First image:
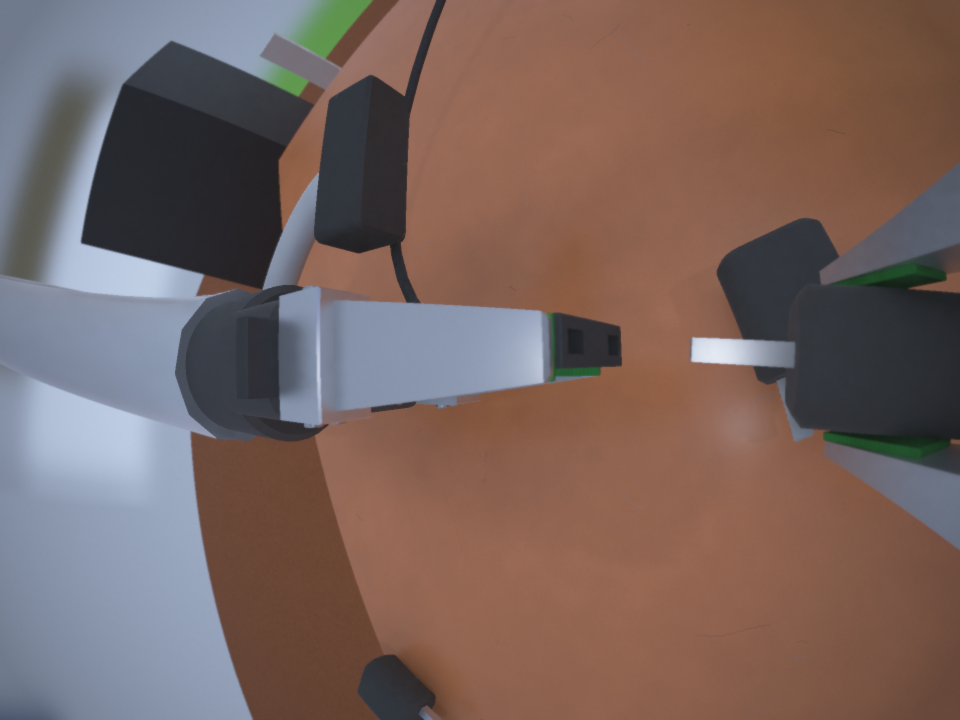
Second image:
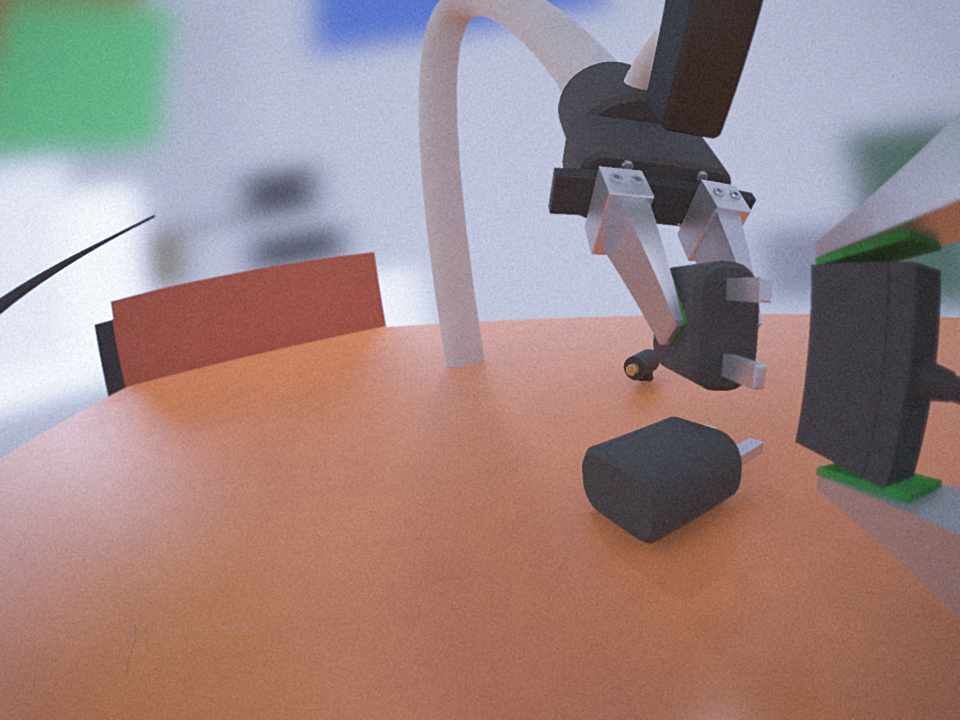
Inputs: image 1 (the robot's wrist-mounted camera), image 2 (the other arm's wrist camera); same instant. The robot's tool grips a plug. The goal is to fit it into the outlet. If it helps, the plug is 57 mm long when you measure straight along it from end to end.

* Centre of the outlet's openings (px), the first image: (596, 343)
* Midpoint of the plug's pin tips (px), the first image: (701, 351)
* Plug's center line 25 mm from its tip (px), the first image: (821, 357)
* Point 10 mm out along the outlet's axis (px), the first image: (638, 341)
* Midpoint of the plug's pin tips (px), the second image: (764, 334)
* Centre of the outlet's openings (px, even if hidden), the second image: (822, 355)
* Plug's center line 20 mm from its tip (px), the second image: (728, 327)
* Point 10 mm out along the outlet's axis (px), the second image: (792, 348)
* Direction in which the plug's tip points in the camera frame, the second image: [-0.08, 0.16, -0.98]
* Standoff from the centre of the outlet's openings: 24.0 mm
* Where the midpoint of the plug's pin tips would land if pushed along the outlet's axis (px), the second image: (831, 346)
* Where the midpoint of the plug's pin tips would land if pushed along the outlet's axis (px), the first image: (594, 355)

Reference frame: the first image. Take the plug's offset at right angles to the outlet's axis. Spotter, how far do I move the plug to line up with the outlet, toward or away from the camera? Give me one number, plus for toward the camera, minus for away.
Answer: -1.9 mm

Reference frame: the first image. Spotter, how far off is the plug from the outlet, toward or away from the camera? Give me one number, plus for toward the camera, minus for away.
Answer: +1.9 mm

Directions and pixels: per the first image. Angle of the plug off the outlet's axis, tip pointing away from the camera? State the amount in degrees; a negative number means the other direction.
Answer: 1

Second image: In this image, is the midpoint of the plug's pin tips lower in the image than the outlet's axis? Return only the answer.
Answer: No

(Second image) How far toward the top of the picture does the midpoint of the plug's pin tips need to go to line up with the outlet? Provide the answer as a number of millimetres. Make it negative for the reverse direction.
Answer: -2.1
